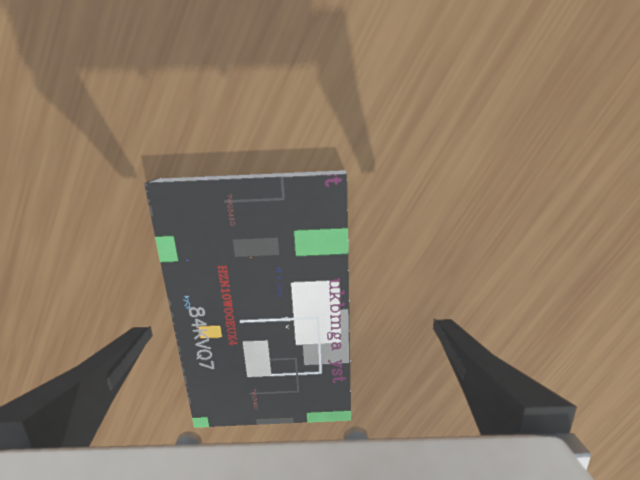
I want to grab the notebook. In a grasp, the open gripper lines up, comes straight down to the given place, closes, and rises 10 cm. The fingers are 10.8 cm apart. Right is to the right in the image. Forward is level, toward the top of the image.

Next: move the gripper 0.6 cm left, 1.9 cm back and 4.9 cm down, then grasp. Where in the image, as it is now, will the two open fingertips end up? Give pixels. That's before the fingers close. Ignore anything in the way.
(186, 309) and (388, 304)

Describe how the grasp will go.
A finger hits the notebook on the way in.

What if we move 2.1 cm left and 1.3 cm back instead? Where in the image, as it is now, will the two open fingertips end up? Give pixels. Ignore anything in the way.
(102, 359) and (375, 352)

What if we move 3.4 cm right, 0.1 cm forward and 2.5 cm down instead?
(253, 296) and (490, 290)

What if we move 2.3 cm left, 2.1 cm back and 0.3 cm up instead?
(96, 381) and (371, 373)
